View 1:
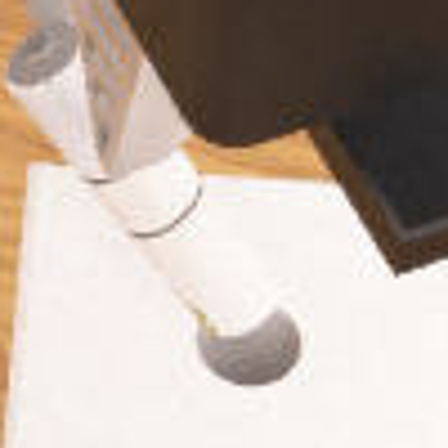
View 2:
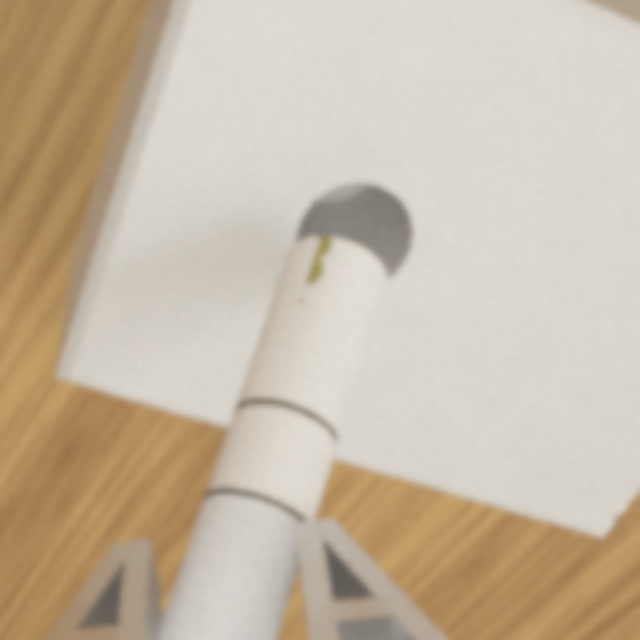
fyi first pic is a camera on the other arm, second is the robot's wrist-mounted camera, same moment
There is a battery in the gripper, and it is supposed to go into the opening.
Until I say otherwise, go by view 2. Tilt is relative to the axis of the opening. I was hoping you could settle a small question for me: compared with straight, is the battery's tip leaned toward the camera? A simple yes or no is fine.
Yes
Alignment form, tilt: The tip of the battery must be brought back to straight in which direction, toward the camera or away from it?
The tip must be brought back 24° away from the camera.
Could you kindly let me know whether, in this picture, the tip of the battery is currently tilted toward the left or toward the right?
The tip is tilted toward the right.
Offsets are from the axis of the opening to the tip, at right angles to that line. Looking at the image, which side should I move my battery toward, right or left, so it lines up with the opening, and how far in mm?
Right, 2.3 mm
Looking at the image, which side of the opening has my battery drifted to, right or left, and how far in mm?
Left, 2.3 mm
